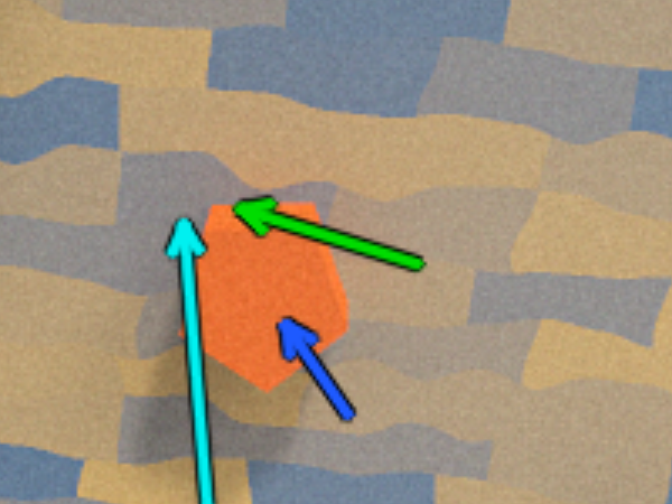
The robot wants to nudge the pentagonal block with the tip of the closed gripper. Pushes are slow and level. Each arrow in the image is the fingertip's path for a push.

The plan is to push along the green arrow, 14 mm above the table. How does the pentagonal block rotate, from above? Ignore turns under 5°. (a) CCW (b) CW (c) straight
a
